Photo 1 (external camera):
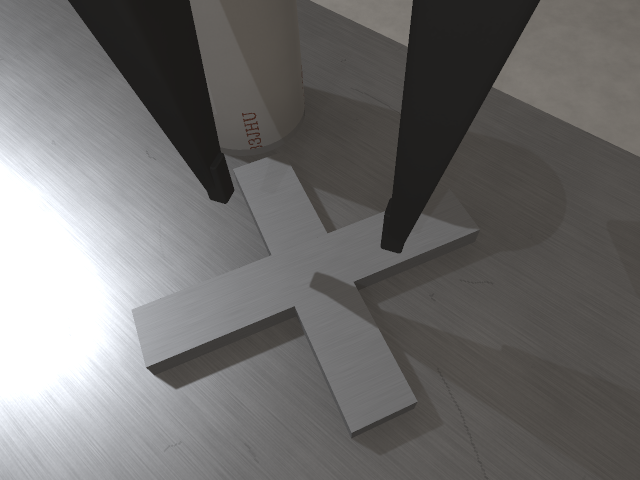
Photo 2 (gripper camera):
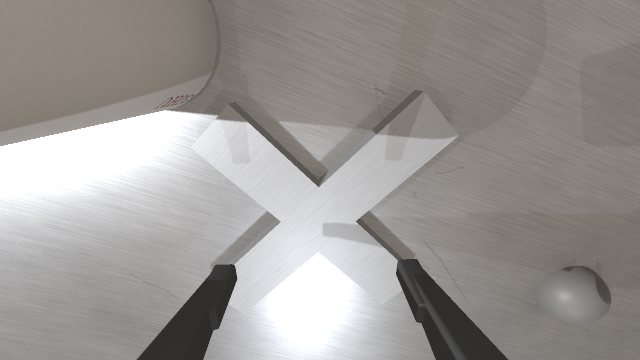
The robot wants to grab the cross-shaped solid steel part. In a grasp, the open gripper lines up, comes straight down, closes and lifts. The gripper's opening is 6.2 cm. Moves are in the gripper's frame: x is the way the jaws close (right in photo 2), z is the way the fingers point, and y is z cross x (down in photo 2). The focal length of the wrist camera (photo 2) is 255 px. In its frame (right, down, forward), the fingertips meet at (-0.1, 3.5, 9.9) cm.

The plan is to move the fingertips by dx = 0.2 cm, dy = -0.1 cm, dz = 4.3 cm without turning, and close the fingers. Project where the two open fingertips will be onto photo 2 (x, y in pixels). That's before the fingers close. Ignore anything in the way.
(262, 214) and (376, 212)

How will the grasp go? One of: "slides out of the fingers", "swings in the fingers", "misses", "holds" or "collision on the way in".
holds

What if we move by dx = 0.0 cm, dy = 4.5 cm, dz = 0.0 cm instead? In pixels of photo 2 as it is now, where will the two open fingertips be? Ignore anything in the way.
(250, 351) and (386, 346)

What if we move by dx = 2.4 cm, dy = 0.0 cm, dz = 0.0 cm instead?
(298, 270) and (456, 265)

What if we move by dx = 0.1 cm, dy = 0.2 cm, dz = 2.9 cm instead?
(255, 234) and (380, 231)

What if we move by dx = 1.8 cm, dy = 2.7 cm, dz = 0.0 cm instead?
(288, 320) and (432, 315)

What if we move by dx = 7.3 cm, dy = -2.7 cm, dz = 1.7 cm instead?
(417, 186) and (564, 182)

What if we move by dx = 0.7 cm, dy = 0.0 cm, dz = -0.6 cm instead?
(251, 282) and (420, 277)

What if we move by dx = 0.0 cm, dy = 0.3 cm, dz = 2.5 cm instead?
(253, 240) and (380, 236)
